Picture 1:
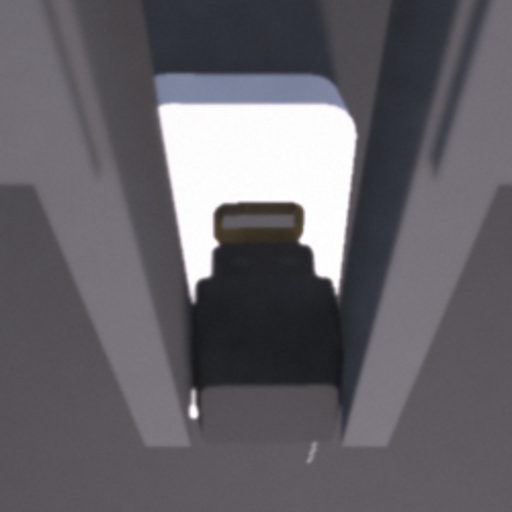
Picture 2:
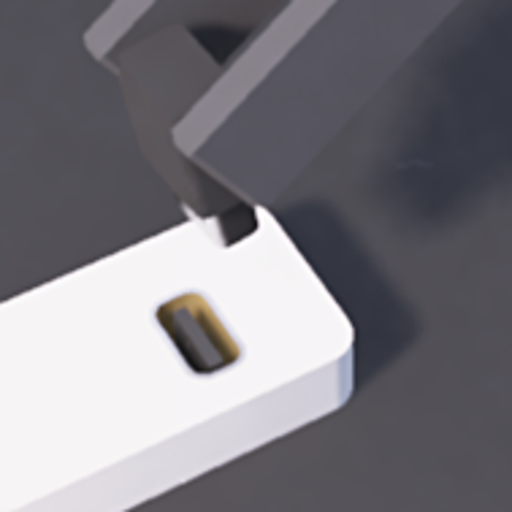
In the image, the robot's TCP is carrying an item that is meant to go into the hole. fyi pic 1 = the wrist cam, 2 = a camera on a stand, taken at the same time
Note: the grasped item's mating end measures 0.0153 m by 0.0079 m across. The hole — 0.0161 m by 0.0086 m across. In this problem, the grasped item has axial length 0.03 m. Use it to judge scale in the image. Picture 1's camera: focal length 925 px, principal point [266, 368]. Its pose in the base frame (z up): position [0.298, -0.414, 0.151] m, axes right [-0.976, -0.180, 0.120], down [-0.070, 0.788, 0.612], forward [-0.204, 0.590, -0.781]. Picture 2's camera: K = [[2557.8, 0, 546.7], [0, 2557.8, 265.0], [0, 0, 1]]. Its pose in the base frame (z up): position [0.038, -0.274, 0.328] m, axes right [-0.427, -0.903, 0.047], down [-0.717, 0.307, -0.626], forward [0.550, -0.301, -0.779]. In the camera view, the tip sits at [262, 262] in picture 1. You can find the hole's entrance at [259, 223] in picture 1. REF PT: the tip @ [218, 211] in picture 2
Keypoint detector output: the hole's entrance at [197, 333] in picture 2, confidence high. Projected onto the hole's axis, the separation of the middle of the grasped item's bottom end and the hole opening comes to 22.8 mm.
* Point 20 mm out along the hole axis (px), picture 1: [273, 287]
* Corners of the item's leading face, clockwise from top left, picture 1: [209, 241], [315, 240], [313, 283], [210, 284]
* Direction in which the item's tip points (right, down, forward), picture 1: [-0.03, -0.70, 0.71]
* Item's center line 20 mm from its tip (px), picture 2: [190, 120]
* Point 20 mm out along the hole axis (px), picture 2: [189, 251]
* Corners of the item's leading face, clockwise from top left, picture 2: [169, 194], [214, 168], [267, 229], [221, 255]
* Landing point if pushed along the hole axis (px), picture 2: [225, 306]
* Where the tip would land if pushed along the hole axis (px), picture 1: [246, 190]
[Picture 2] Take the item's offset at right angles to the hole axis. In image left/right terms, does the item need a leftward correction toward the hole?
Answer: Yes
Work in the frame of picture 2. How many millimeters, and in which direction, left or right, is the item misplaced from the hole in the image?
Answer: 5 mm, right
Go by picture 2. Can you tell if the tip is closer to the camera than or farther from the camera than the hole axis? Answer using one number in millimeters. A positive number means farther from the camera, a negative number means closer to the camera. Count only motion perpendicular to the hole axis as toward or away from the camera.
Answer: 5
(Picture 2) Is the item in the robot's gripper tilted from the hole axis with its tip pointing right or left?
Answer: Right
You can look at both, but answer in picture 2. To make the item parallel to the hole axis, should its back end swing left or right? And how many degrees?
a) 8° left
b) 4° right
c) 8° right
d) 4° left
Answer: c
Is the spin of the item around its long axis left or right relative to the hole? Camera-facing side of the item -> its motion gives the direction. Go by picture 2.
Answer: Right
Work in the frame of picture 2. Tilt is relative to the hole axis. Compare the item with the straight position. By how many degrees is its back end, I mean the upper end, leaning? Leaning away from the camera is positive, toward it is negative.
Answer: +2°
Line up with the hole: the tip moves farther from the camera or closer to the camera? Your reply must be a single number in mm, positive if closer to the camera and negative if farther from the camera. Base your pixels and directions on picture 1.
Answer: -7
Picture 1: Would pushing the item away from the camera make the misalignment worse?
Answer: No
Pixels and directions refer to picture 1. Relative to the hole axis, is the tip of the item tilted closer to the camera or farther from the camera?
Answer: Closer
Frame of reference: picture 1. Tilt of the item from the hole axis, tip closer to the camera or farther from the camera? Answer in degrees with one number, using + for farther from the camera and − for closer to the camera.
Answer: -5
